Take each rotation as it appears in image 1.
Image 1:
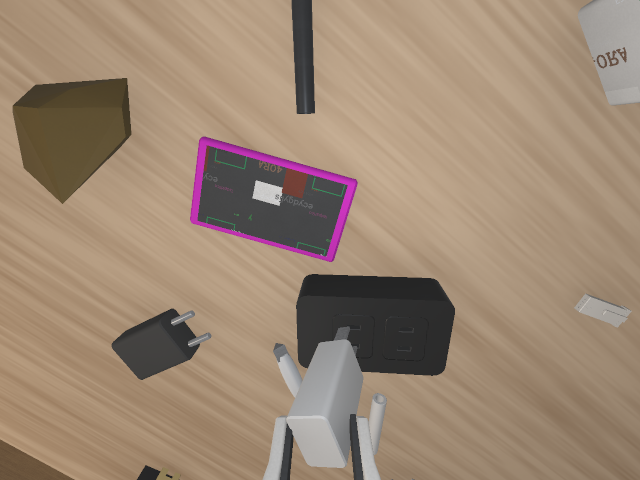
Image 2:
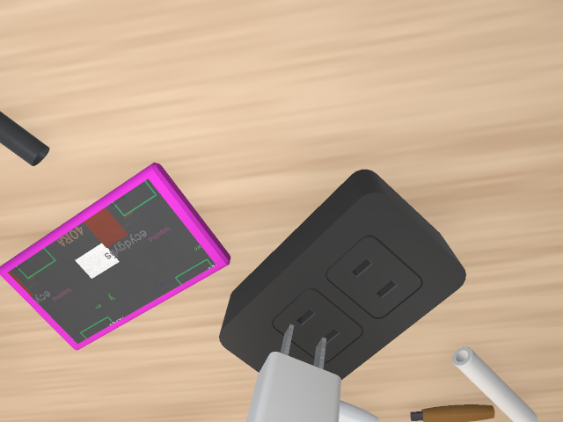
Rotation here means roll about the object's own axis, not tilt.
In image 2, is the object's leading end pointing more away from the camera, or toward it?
away
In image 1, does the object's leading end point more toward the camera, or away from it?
away
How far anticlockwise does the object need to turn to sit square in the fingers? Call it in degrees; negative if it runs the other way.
-21
